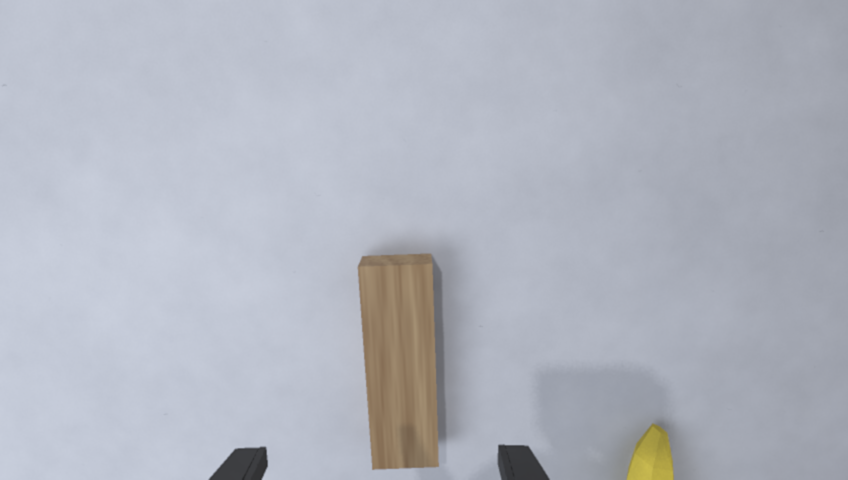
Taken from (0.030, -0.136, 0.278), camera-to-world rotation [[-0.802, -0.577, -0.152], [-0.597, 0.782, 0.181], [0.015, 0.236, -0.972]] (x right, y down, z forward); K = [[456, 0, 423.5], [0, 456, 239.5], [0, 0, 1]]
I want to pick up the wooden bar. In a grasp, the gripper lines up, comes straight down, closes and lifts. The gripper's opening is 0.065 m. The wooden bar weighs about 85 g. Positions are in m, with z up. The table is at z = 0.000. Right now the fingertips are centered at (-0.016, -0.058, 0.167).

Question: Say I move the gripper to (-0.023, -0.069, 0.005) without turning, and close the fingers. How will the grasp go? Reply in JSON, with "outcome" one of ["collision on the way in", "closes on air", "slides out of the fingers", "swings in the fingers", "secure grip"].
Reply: {"outcome": "collision on the way in"}
